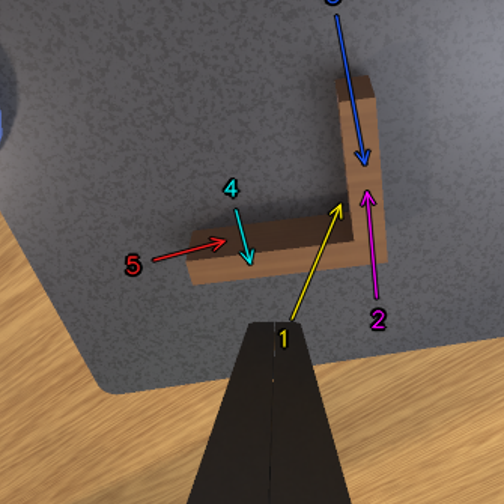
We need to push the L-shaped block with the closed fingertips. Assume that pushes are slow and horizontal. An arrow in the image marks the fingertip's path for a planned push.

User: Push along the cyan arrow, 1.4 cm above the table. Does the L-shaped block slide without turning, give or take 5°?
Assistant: No
